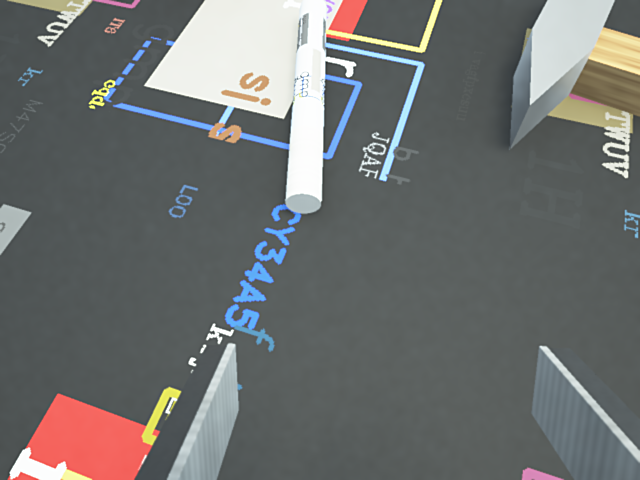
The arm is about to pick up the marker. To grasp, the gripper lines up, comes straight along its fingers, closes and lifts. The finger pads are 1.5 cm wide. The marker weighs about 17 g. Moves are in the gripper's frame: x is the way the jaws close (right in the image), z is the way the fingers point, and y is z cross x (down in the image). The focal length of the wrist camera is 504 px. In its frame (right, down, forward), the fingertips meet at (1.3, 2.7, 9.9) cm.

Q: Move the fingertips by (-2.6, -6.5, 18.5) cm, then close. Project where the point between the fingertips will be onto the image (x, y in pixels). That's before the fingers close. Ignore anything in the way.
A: (303, 81)

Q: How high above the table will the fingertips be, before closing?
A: 1.3 cm

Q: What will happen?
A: It's held firmly, and lifts cleanly.

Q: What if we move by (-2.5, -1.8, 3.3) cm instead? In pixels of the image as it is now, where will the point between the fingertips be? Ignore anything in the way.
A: (274, 243)

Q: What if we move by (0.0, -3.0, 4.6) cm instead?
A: (371, 188)

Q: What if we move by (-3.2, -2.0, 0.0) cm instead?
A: (218, 279)

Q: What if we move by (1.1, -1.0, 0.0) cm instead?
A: (443, 332)
